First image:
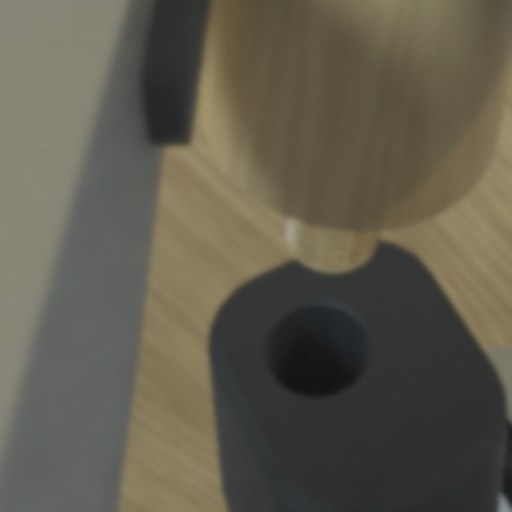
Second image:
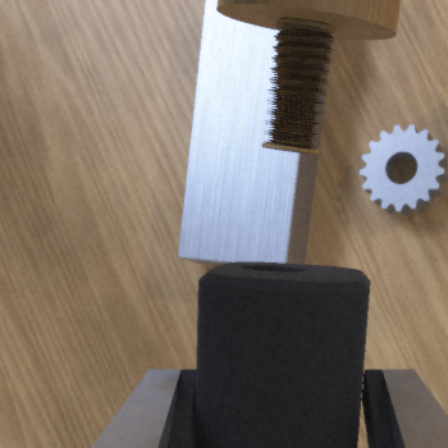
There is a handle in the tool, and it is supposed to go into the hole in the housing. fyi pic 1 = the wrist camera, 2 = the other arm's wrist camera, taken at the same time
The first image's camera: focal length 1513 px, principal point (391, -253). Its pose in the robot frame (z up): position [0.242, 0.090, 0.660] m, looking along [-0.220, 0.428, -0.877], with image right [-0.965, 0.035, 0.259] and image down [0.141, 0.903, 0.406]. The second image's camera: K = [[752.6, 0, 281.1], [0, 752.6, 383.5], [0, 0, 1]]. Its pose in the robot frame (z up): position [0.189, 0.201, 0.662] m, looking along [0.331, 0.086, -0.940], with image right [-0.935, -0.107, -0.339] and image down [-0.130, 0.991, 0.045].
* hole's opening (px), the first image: (317, 348)
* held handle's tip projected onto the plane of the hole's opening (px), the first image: (334, 346)
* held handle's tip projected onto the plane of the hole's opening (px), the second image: (284, 269)
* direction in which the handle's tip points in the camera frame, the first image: [-0.12, 0.81, 0.58]
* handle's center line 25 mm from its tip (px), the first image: (364, 18)
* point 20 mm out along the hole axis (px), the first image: (313, 199)
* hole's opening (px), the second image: (275, 268)
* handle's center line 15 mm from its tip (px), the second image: (305, 28)
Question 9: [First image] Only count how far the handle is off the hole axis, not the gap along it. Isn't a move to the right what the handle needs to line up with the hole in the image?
No
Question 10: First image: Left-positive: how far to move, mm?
1.4 mm
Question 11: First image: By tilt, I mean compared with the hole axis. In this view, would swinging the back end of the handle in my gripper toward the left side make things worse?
No
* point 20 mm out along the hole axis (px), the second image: (282, 115)
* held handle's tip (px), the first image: (331, 233)
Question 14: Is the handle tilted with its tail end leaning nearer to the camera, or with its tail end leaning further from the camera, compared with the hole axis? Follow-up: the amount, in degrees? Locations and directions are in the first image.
nearer, 1.2°
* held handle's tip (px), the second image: (289, 151)
